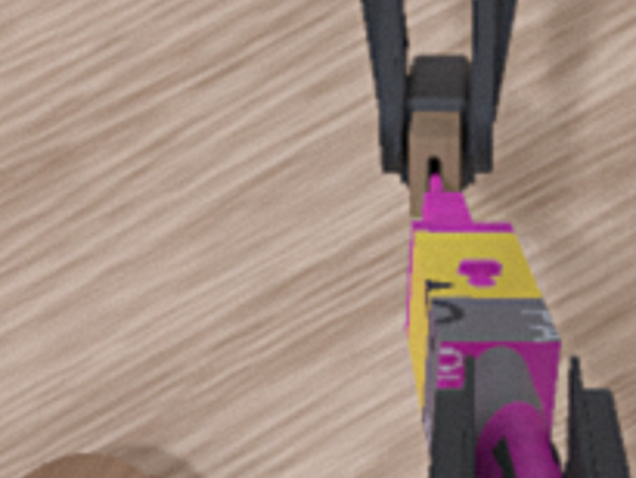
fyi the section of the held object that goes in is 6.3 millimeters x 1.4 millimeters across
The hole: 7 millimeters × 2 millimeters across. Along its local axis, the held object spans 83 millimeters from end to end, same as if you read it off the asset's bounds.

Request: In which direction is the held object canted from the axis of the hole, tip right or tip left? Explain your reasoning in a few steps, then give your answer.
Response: Tip at (433, 194)
50 mm back along its center line: (482, 359)
If it were straight, that would be at (418, 374)
The difference has a component of 61.9 px right
At about 9.61 px/mm, that's 61.9 / 9.61 = 6.4 mm
Its rear end leans asin(6.4 / 50) = 7° that way, so its tip points left
Answer: left
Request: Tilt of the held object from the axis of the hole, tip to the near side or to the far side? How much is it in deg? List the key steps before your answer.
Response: Tip at (433, 194)
50 mm back along its center line: (482, 359)
If it were straight, that would be at (418, 374)
The difference has a component of 17.9 px to the near side
At about 8.45 px/mm, that's 17.9 / 8.45 = 2.1 mm
Its rear end leans asin(2.1 / 50) = 2° that way, so its tip points to the far side
Answer: far side, 2°
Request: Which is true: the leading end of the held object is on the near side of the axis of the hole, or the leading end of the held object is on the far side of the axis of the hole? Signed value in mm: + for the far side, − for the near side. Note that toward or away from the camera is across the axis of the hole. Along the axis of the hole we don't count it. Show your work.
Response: Tip at (433, 194), hole at (434, 179)
Gap along the axis ≈ 2.6 mm
Pushed straight in, it lands at (434, 187)
Its miss has a component of 8.4 px to the far side
Scale that way ≈ 6.64 px/mm
Offset = 8.4 / 6.64 = 1.3 mm
Answer: +1.3
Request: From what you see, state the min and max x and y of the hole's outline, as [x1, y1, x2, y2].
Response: [427, 155, 441, 202]
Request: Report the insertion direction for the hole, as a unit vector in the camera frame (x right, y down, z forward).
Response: [0.00, -0.38, 0.92]
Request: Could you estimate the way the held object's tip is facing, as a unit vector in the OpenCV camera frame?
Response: [-0.13, -0.35, 0.93]
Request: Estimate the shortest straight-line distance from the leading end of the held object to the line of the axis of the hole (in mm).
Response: 1.3 mm
